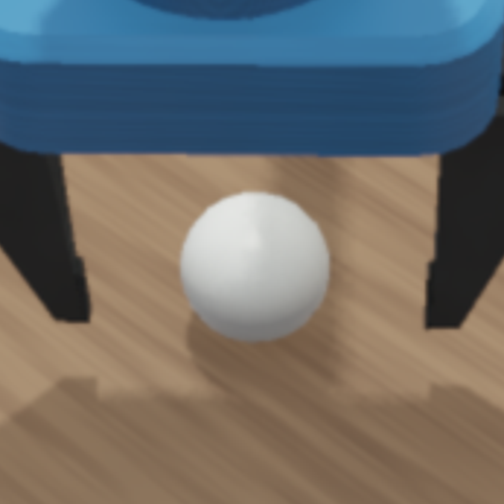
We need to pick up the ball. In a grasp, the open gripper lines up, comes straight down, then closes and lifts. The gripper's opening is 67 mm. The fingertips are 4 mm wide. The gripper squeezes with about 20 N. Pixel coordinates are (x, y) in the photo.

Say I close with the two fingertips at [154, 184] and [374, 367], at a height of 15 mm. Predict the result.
It's held firmly, and lifts cleanly.
